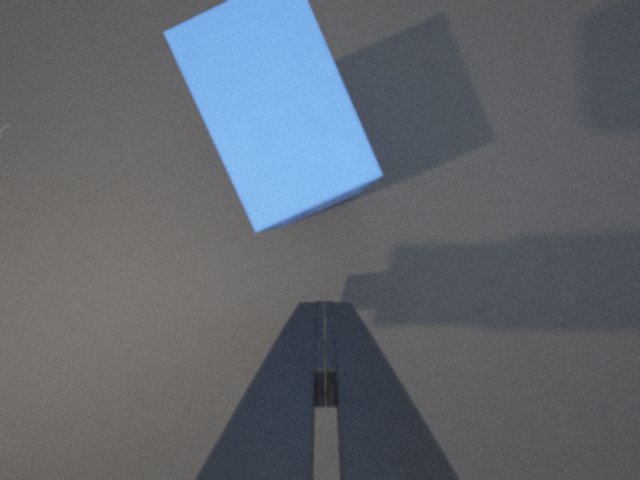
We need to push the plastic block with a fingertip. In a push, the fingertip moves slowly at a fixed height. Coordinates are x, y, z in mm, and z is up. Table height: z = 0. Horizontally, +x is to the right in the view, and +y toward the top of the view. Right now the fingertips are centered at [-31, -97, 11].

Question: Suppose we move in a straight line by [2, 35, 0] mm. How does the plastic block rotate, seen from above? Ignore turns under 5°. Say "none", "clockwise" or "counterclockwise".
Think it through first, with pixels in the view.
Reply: The push goes from [324, 316] to [331, 186].
In the view, it goes mostly up.
The center of mass is at [287, 134]. Projected to the push's height, it's at [290, 142].
The push's line passes right of the center of mass.
Pushing up, right of the center of mass, turns it counterclockwise.
Answer: counterclockwise

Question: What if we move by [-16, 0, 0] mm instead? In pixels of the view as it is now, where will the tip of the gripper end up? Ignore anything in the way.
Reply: [267, 315]

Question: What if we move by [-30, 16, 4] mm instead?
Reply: [209, 259]
